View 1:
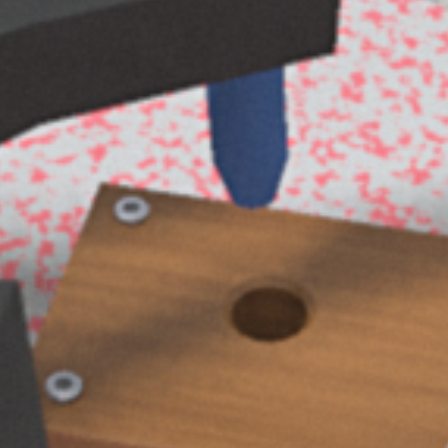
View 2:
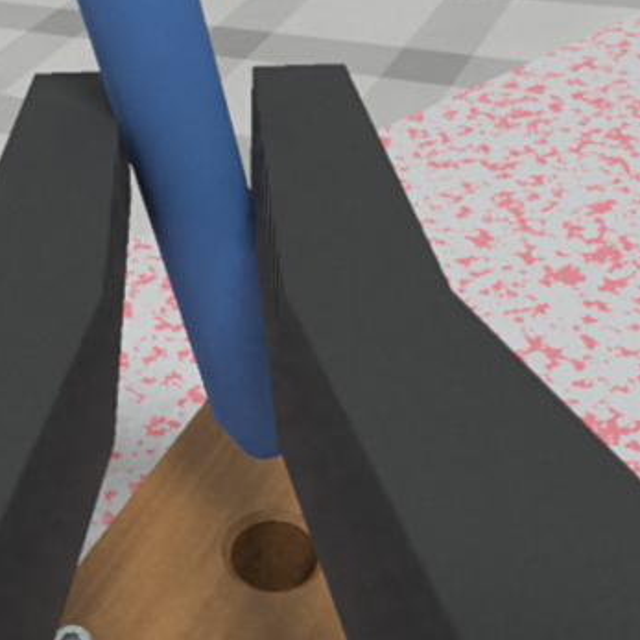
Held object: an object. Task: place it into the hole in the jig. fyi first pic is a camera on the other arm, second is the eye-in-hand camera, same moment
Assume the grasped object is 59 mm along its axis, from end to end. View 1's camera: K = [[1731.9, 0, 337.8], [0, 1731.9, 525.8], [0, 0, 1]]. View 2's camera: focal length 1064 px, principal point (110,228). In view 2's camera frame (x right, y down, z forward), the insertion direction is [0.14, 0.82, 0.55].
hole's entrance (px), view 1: (269,308)
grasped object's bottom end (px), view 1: (253,195)
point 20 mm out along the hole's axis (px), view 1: (270,175)
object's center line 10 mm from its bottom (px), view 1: (247,113)
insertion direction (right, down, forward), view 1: [-0.04, 0.61, 0.79]
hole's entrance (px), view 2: (273,549)
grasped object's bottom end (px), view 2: (267,438)
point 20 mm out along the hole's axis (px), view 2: (262,406)
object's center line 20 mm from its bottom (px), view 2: (218,269)
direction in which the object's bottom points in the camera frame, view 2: [0.28, 0.79, 0.54]
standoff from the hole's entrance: 17.9 mm
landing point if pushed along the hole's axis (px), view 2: (277,565)
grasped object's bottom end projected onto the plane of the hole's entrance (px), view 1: (253,314)
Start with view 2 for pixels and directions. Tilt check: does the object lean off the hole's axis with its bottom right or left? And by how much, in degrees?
8° right
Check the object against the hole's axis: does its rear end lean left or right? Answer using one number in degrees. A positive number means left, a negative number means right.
8
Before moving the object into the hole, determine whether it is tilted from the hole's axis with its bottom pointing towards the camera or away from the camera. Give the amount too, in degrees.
1° away
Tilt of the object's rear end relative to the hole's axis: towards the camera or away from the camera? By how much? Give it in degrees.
1° towards
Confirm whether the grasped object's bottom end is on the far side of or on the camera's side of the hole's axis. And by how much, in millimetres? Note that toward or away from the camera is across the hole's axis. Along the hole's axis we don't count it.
2.0 mm to the camera's side
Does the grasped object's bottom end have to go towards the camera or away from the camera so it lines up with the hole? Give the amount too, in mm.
2.0 mm away
